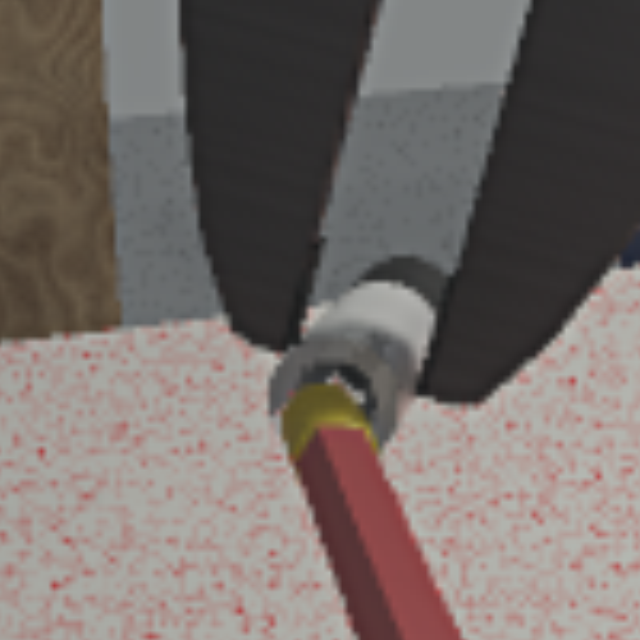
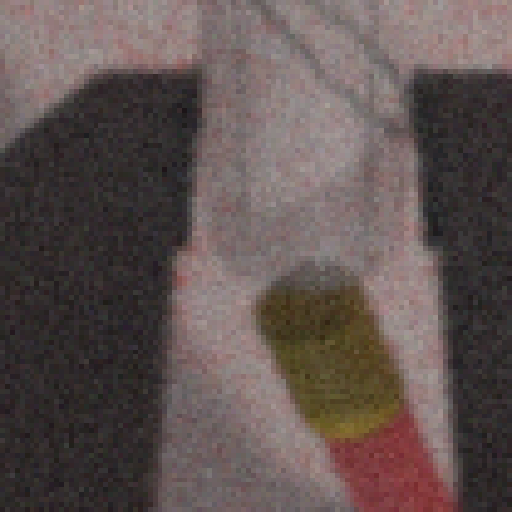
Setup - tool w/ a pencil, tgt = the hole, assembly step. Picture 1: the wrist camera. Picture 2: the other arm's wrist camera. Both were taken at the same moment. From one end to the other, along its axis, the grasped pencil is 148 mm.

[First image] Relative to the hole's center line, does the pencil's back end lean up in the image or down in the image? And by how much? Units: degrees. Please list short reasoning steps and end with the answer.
Leading end at x=320, y=420
50 mm back along its center line: x=389, y=589
If it were straight, that would be at x=221, y=548
The difference has a component of 43.9 px down in the image
At about 10.39 px/mm, that's 43.9 / 10.39 = 4.2 mm
Its back end leans asin(4.2 / 50) = 5° that way, so its leading end points up in the image
Answer: Down, 5°

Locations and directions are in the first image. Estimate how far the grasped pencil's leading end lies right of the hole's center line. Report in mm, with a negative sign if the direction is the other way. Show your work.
Leading end at x=320, y=420, hole at x=333, y=402
Gap along the axis ≈ 8.2 mm
Pushed straight in, it lands at x=333, y=404
Its miss has a component of 0.1 px left
Scale that way ≈ 8.42 px/mm
Offset = 0.1 / 8.42 = 0.0 mm
Answer: 0.0

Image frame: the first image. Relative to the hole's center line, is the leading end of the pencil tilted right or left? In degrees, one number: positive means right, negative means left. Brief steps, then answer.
Leading end at x=320, y=420
50 mm back along its center line: x=389, y=589
If it were straight, that would be at x=221, y=548
The difference has a component of 162.1 px right
At about 10.71 px/mm, that's 162.1 / 10.71 = 15.1 mm
Its back end leans asin(15.1 / 50) = 18° that way, so its leading end points left
Answer: -18
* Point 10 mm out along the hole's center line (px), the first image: x=317, y=422
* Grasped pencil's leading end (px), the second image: x=304, y=294
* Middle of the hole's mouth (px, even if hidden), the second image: x=304, y=224
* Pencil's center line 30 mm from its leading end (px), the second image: x=403, y=503
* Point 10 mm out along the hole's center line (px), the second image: x=303, y=310
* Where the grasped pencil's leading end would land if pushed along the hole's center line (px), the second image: x=305, y=222
